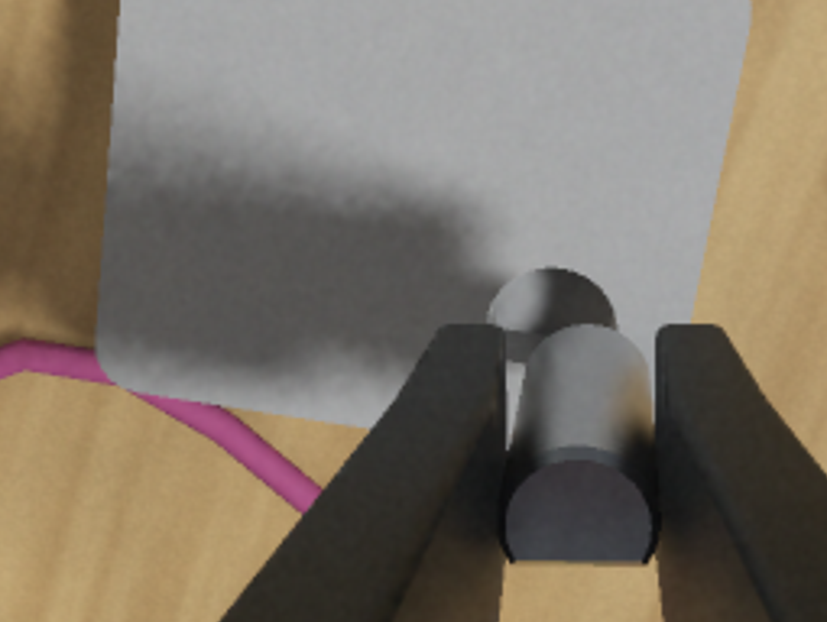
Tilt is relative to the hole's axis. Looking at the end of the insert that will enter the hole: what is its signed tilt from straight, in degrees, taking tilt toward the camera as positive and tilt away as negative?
-2°
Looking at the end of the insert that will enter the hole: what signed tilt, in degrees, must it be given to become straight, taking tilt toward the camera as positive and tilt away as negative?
2°
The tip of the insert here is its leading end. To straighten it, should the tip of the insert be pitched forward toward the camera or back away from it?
The tip should be pitched forward toward the camera.
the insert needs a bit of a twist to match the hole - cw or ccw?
cw
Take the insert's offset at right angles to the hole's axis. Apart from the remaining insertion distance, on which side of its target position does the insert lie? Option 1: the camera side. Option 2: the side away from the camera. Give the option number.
2
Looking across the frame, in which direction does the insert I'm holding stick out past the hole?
To the right.
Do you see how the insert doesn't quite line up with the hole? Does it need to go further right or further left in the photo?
It needs to go further left.
